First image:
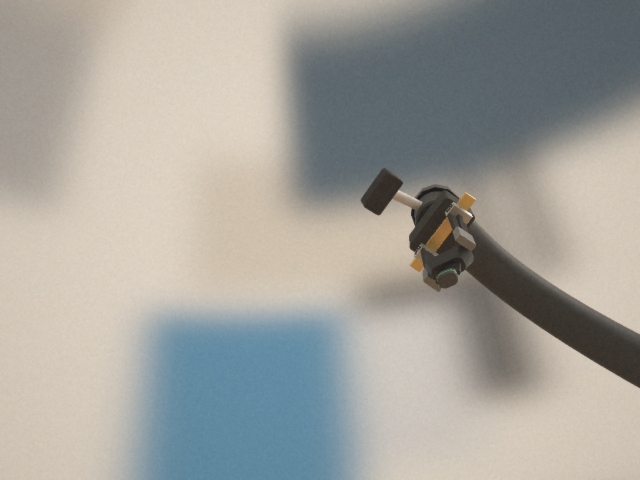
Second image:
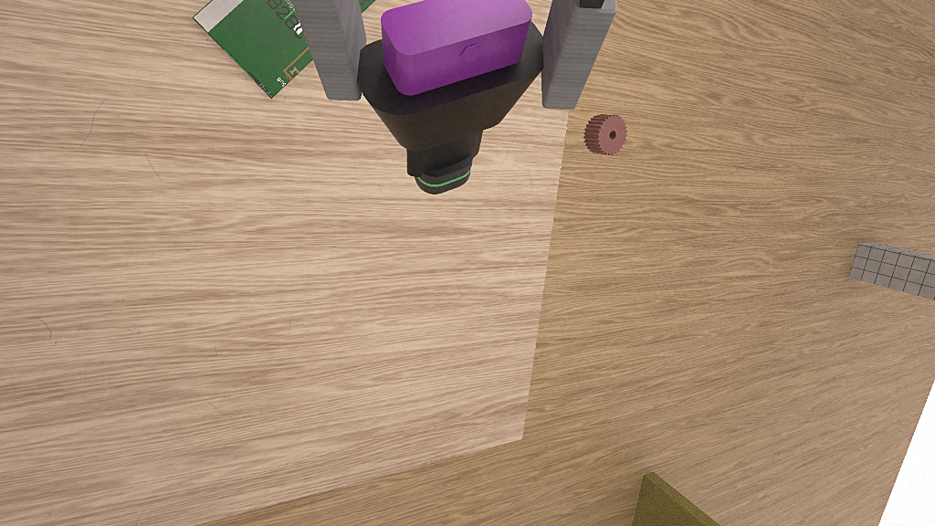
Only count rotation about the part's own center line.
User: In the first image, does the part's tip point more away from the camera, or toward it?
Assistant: Toward
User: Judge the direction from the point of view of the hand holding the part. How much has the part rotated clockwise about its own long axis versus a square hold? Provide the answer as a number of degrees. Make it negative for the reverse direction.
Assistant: -27
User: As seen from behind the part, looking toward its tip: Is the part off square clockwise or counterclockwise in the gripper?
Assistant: Counterclockwise
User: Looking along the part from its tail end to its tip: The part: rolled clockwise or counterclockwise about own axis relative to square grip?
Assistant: Counterclockwise
